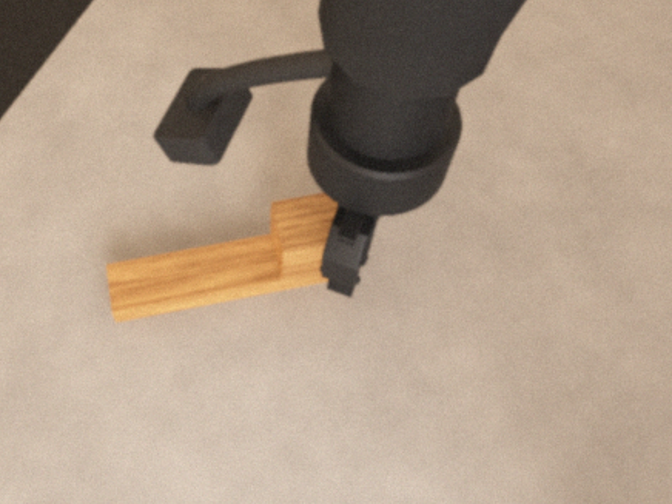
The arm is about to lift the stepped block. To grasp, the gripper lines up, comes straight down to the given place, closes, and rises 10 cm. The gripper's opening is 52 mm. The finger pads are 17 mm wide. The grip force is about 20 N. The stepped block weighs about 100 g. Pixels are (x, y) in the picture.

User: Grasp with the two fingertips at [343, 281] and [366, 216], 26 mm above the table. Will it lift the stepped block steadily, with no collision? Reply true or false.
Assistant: false
